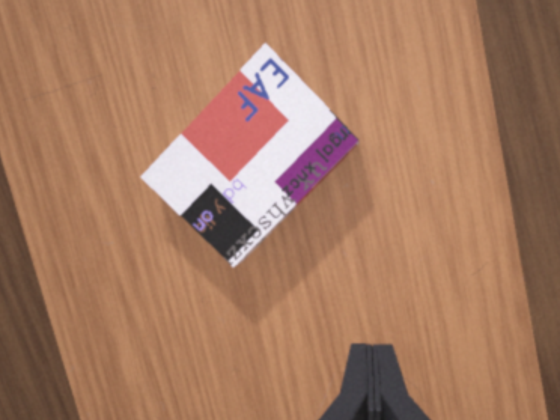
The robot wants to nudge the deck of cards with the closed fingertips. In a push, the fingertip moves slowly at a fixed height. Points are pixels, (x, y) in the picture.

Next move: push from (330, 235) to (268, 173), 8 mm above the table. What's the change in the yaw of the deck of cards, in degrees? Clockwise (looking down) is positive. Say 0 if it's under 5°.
0
